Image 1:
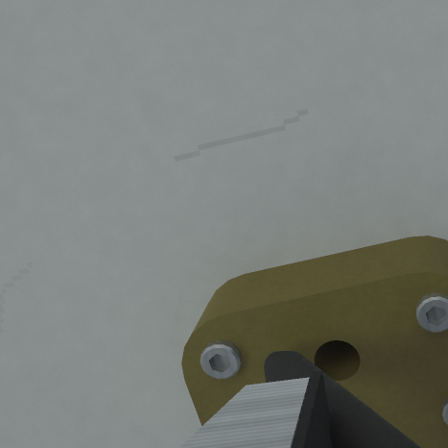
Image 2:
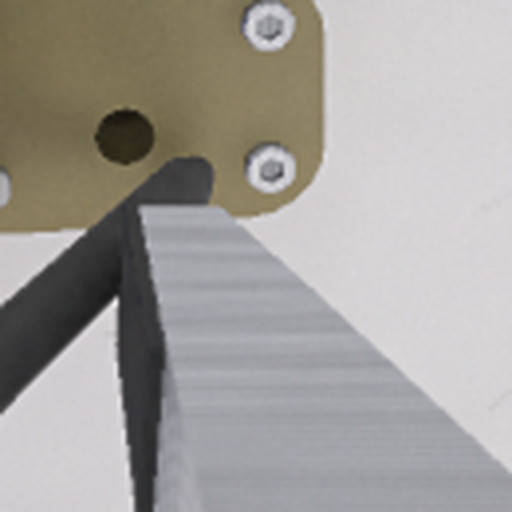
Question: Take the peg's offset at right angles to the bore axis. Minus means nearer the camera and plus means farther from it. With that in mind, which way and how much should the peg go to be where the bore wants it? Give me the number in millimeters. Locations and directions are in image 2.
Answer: -4.1 mm

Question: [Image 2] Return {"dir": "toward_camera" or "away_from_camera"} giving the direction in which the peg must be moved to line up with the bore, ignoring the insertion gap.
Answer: {"dir": "toward_camera"}

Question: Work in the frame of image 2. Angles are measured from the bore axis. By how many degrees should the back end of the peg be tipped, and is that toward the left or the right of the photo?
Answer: 32°, toward the right.

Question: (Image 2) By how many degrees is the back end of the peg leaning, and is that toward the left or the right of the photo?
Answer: 32°, toward the left.

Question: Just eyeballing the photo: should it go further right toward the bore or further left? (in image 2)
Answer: It should go further left.
